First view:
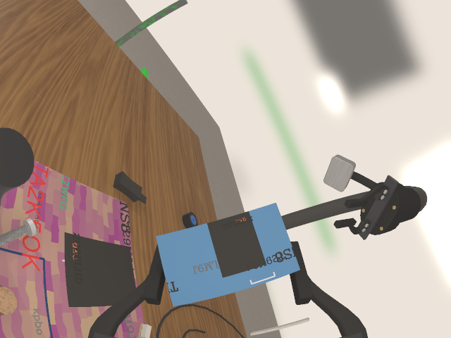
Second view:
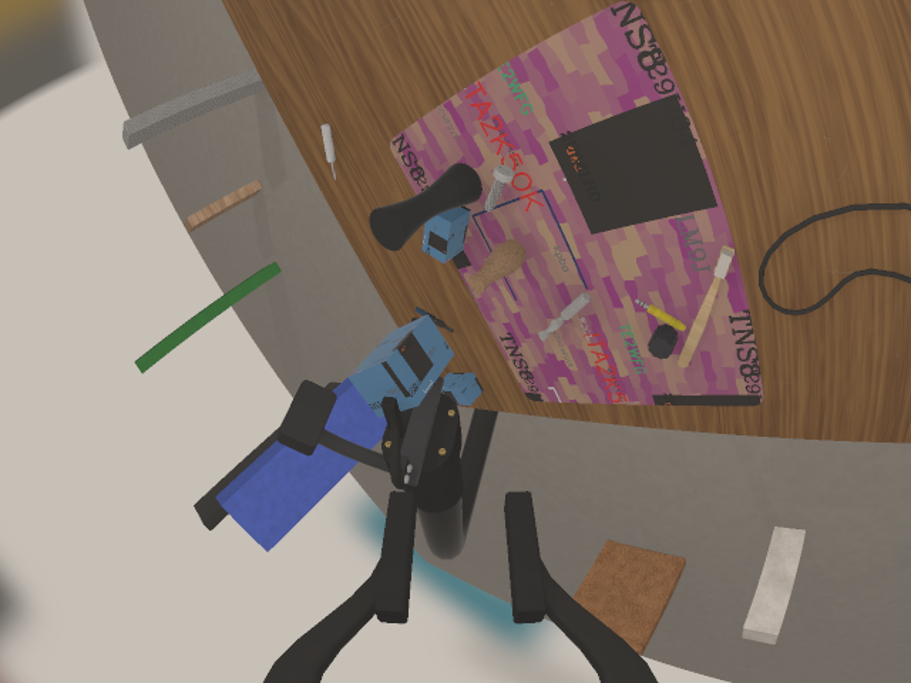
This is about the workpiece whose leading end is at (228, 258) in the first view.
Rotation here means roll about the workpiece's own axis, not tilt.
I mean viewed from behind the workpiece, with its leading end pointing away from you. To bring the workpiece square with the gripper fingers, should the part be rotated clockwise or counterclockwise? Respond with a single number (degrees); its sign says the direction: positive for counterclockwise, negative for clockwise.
-16

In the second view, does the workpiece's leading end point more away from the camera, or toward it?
Toward

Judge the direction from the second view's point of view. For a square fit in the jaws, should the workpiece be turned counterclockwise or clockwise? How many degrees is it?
16° counterclockwise
